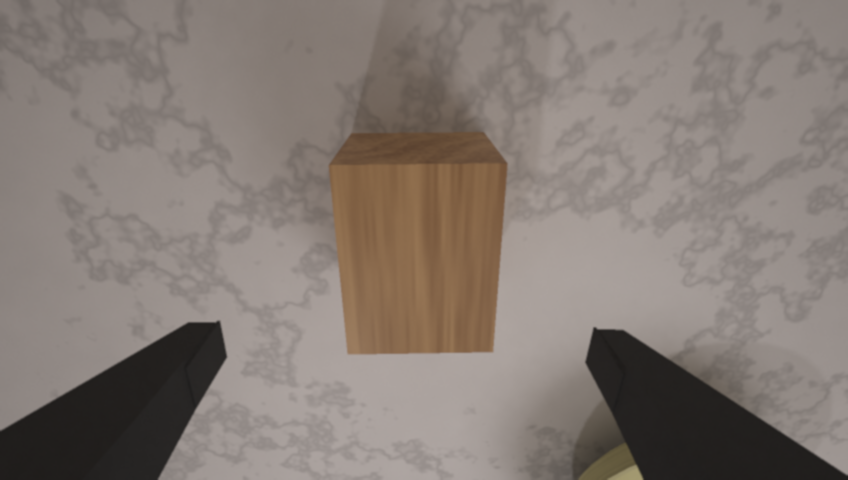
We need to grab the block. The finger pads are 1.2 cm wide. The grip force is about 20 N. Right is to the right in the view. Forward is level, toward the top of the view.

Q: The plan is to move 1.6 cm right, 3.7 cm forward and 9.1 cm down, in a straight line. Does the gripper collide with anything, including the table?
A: No
